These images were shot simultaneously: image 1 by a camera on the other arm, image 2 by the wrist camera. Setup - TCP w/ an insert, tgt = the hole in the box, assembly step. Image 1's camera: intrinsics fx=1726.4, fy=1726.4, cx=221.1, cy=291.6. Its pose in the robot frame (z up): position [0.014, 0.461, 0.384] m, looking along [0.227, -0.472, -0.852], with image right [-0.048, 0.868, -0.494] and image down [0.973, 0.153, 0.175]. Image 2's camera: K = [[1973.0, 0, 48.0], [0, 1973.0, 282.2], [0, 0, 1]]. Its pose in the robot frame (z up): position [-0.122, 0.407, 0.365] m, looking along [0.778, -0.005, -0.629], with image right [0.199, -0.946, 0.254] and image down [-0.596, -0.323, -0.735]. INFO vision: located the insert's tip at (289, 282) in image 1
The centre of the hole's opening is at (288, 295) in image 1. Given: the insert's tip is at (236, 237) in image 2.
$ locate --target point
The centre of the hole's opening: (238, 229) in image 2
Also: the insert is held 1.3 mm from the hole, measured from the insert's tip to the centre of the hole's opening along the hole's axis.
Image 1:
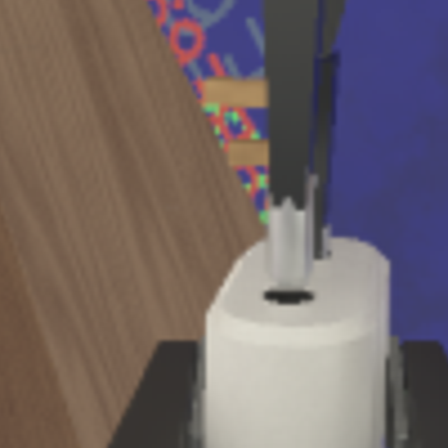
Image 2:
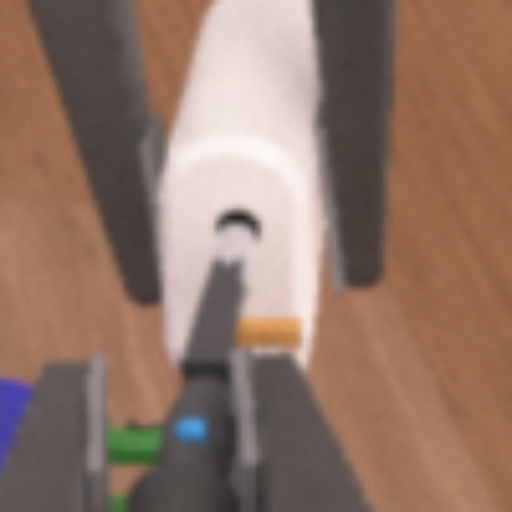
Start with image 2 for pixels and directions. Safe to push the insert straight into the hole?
Yes. It's lined up and straight, so slide it straight in.
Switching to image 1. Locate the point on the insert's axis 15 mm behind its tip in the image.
(292, 128)
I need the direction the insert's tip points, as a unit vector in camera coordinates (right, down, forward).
[-0.01, 0.96, 0.30]
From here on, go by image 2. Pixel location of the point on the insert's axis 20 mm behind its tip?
(216, 340)
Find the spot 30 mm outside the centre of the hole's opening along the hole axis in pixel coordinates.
(207, 389)
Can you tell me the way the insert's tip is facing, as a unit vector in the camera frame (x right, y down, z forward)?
[0.18, -0.53, 0.83]
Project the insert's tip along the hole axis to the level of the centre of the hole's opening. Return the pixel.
(237, 231)
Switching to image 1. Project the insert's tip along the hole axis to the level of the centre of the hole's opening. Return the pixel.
(289, 295)
